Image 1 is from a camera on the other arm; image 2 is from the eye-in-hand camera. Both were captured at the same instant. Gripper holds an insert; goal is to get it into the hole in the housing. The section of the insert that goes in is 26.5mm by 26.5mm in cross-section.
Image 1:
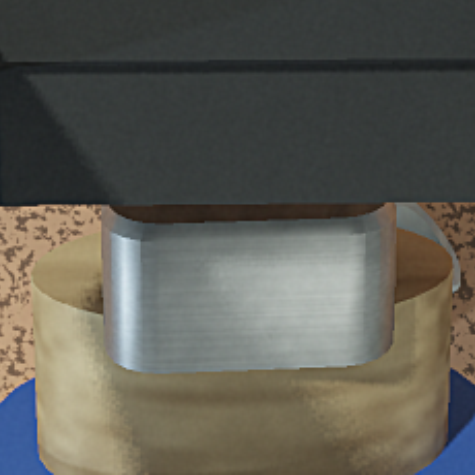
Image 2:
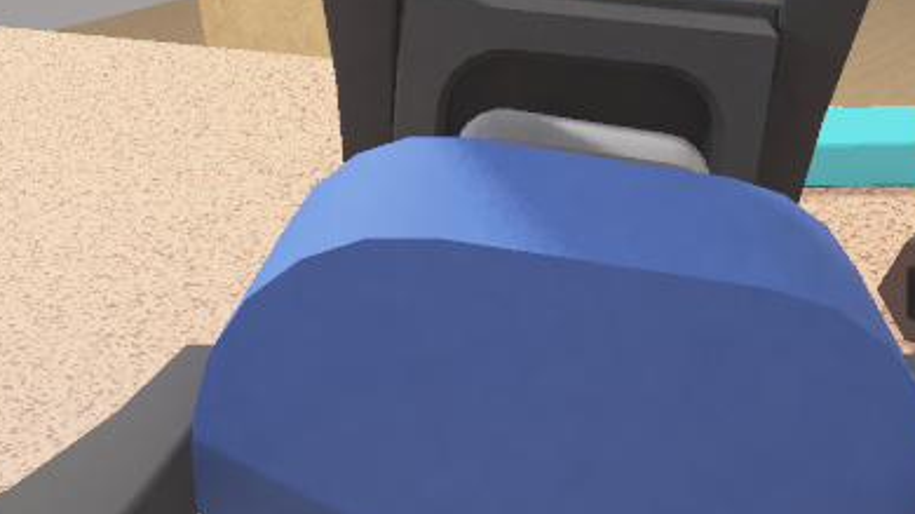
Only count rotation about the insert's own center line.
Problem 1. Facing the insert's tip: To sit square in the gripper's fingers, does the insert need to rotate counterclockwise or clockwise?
Clockwise
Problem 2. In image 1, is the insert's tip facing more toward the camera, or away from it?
Toward
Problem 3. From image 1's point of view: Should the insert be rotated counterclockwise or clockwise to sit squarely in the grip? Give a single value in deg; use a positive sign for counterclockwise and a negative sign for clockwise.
-8
